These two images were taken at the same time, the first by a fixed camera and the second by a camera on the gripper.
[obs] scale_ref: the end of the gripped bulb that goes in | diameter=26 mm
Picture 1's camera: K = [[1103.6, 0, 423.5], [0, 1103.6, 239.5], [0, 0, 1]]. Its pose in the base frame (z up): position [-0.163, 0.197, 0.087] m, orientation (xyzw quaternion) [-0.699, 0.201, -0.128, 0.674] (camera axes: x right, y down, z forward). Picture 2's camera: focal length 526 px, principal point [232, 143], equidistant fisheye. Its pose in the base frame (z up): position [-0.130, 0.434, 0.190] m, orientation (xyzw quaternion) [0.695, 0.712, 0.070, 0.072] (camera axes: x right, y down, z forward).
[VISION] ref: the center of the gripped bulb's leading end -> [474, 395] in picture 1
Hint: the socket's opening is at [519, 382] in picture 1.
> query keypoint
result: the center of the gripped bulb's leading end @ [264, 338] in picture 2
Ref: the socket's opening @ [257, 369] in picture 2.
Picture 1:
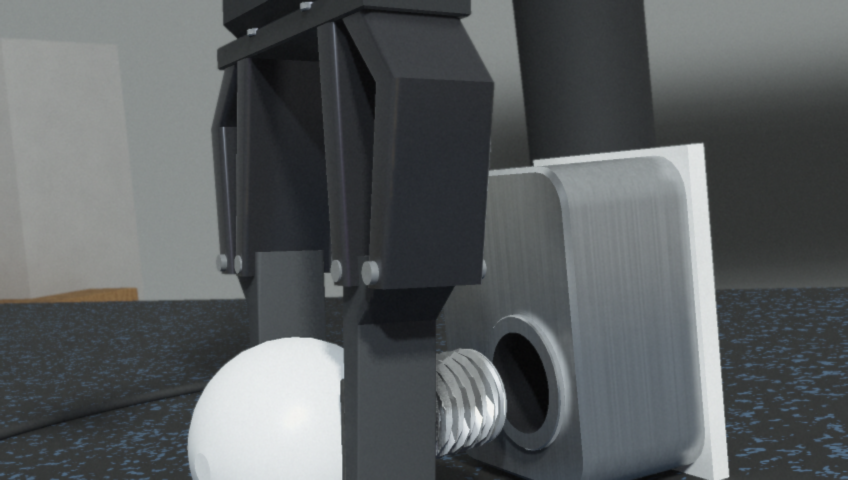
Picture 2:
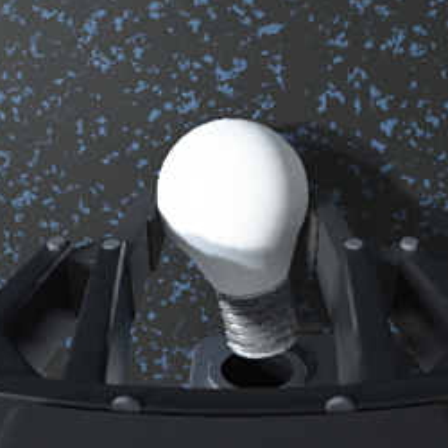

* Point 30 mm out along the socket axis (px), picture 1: [420, 403]
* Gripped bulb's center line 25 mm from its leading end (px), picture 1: [400, 415]
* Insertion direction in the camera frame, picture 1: [0.88, -0.11, 0.47]
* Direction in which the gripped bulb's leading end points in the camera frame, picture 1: [0.76, -0.11, 0.64]
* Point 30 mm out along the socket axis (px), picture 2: [258, 298]
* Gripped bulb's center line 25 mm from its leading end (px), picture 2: [251, 278]
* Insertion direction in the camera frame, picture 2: [0.00, 0.98, 0.20]
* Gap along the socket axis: 12.6 mm
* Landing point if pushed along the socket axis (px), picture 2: [263, 366]
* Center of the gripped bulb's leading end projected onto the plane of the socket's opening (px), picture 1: [515, 387]

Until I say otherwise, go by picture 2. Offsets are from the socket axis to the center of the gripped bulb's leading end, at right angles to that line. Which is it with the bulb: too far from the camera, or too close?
Too far from the camera, 1.6 mm.

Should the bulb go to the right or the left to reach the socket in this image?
The left

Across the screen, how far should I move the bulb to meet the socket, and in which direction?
2.2 mm to the left

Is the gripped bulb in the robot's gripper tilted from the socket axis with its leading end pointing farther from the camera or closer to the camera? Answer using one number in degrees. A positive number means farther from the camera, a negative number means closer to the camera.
+1

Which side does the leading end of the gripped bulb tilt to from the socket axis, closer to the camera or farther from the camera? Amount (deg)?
1° farther

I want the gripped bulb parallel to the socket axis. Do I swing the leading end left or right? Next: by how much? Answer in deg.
12° left

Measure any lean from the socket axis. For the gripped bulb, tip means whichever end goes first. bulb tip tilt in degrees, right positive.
12
